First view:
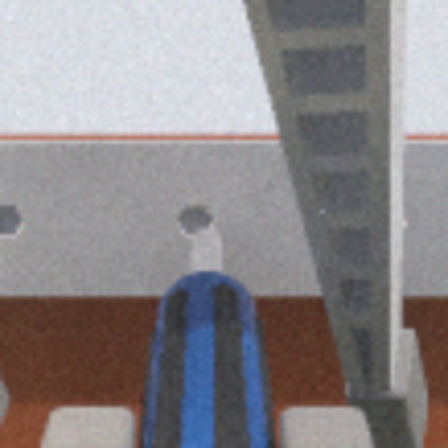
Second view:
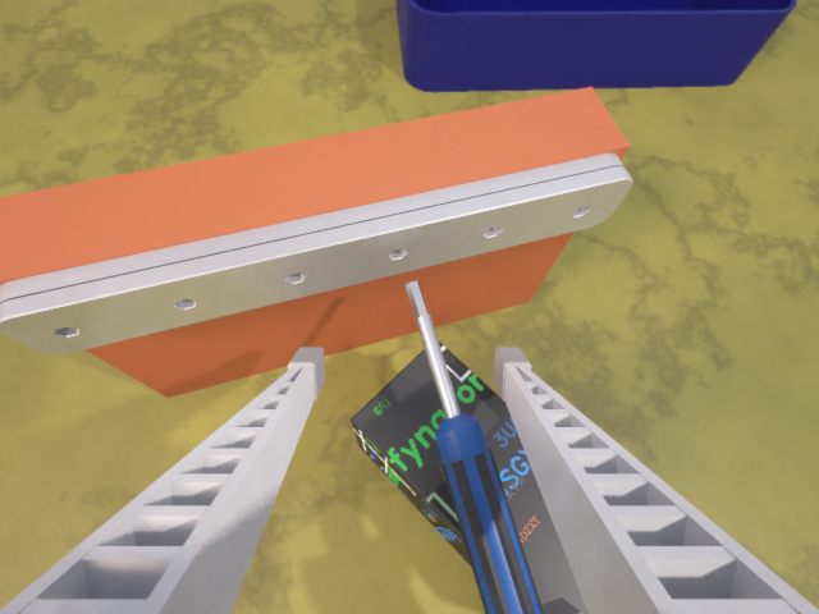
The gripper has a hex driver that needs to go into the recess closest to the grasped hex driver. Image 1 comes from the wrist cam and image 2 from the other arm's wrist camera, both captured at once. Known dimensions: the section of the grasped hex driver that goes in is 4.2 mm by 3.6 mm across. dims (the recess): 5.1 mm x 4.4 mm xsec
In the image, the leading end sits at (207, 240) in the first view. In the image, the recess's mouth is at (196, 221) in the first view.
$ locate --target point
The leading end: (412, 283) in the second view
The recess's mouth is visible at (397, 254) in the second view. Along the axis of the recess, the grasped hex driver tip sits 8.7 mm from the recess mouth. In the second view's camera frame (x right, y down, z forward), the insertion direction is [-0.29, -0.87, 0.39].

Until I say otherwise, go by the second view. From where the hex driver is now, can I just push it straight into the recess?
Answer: Not yet. Tilt the hex driver's rear end 9 degrees toward the camera, pivoting on its leading end. Shift the hex driver 1.2 mm left and 2.5 mm toward the camera. Then guide it straight in.
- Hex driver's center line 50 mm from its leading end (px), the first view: (207, 342)
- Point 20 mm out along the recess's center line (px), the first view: (194, 230)
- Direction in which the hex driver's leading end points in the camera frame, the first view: [0.00, -0.25, 0.97]
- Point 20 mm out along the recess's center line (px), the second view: (419, 318)
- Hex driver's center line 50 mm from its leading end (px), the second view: (469, 467)
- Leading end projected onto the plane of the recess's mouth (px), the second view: (403, 257)
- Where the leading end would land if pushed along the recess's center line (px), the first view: (207, 236)
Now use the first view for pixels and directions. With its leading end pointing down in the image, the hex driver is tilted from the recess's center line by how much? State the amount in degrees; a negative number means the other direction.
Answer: -9
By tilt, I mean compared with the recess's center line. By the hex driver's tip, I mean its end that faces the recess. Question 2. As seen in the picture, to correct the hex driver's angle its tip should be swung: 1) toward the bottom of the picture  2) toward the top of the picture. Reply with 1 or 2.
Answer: 1
